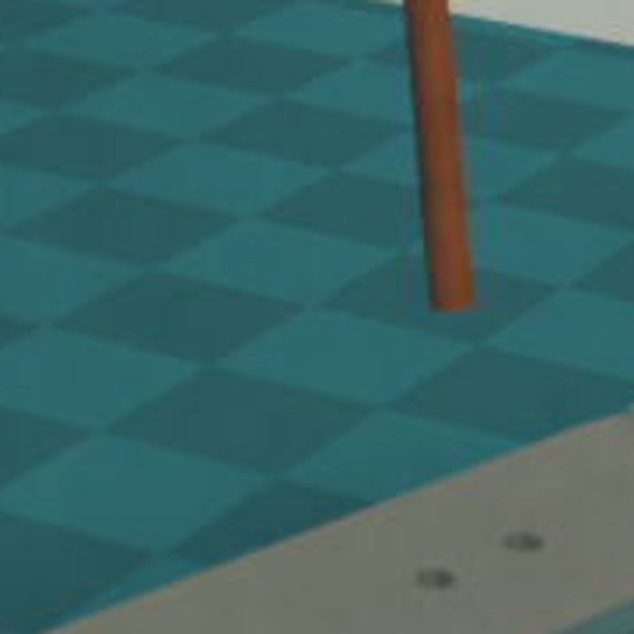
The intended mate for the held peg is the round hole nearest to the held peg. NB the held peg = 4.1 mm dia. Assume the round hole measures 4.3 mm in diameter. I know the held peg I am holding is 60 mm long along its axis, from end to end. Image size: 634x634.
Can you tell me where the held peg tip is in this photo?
(450, 306)
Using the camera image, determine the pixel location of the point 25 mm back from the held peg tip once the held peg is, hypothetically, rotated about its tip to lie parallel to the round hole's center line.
(460, 47)
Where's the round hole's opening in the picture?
(434, 578)
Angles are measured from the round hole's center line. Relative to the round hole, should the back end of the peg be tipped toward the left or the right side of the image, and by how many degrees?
Toward the right side, 7 degrees
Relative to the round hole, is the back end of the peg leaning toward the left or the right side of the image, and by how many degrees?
Toward the left side, 7 degrees
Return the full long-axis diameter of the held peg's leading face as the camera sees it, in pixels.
44 px
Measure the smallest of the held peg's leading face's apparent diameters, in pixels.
12 px
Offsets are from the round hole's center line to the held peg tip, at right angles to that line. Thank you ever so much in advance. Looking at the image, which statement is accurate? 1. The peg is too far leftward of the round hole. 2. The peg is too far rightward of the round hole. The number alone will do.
2
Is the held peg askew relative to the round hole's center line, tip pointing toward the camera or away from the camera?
Toward
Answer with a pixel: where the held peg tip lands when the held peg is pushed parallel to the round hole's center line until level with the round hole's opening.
(441, 572)
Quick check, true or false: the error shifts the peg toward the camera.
False
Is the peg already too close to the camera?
No
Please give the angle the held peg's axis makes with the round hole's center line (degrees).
8 degrees
